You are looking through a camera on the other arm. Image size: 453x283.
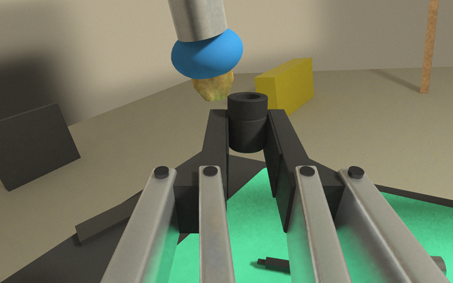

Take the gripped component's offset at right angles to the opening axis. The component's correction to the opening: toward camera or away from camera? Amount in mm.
Away from camera, 47 mm.
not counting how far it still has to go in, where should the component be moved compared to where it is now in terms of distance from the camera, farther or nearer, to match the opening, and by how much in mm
farther, 47 mm
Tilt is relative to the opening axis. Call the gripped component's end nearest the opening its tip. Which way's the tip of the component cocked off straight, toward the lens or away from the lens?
Away
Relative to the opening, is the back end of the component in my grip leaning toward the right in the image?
No
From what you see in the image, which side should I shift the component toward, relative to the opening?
The right
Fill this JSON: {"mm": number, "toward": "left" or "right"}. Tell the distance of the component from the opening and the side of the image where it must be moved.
{"mm": 10, "toward": "right"}
